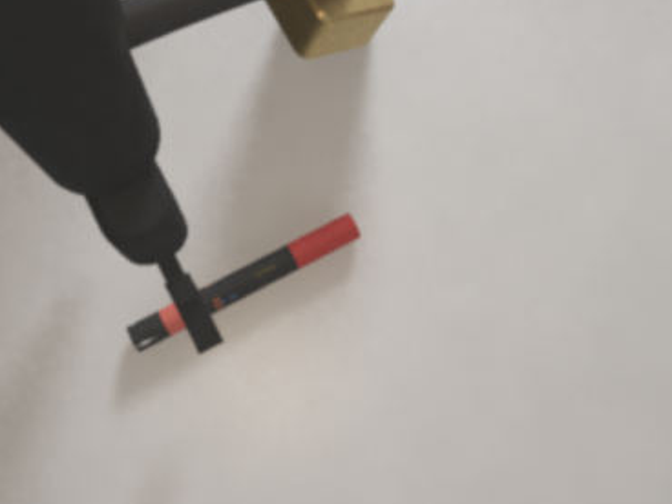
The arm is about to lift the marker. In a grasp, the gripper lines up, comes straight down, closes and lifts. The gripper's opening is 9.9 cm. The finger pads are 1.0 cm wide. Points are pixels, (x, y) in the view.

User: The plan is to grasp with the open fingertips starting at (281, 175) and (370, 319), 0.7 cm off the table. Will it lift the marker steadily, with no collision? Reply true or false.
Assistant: true
